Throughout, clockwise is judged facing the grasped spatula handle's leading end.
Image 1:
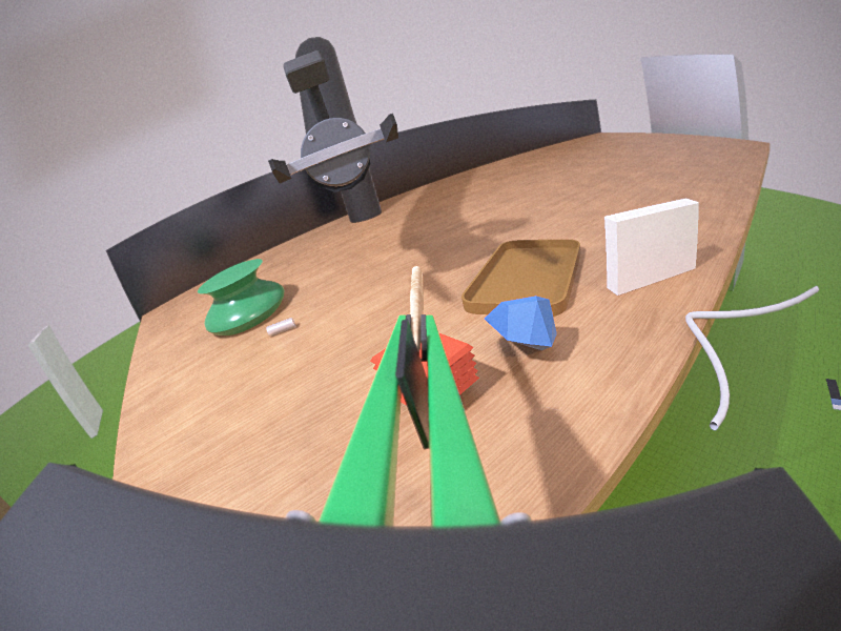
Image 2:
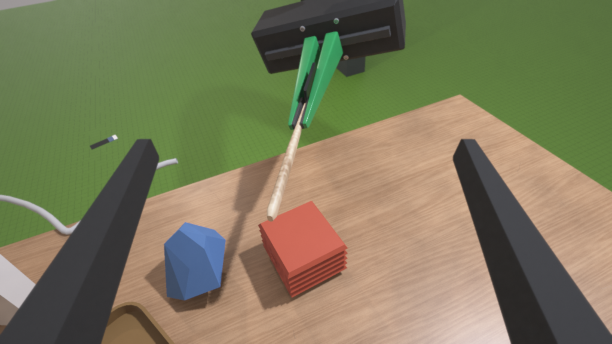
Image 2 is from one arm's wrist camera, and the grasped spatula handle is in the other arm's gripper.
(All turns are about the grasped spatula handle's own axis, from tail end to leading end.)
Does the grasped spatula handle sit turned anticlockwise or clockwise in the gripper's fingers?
clockwise
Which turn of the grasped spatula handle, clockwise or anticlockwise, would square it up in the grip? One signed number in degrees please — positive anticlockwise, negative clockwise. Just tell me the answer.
+16
